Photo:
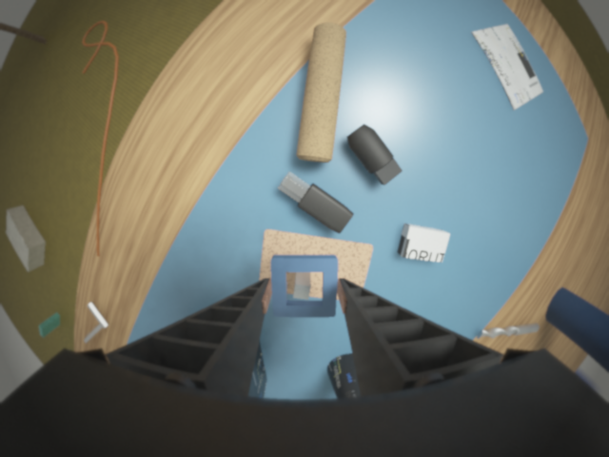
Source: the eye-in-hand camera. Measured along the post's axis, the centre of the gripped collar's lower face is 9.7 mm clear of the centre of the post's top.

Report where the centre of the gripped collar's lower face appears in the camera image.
[304, 284]
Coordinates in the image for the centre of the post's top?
[302, 292]
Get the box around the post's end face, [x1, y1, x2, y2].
[293, 284, 311, 299]
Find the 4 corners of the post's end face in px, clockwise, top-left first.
[295, 284], [311, 286], [308, 299], [293, 297]
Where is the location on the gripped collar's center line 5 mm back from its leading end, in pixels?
[304, 288]
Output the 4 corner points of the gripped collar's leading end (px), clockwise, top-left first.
[272, 254], [336, 254], [334, 311], [274, 310]
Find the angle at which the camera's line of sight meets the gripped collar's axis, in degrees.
23.5 degrees
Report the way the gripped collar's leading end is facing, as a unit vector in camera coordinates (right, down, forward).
[0.01, -0.17, 0.98]
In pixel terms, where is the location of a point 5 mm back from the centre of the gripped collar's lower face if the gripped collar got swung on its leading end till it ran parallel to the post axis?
[304, 289]
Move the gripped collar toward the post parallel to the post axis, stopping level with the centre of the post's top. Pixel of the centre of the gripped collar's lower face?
[304, 275]
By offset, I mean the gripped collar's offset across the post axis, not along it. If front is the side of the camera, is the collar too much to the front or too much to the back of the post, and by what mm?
Too much to the front, 9.4 mm.
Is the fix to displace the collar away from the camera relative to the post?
Yes
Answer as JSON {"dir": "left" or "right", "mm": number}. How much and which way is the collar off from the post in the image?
{"dir": "right", "mm": 1.1}
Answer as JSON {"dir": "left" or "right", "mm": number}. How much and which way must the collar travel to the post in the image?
{"dir": "left", "mm": 1.1}
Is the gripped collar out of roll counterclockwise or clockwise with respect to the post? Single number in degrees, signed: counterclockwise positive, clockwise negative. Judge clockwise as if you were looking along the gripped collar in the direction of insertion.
+8.6
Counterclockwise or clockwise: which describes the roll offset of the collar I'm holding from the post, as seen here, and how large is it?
Counterclockwise, 8.6°.
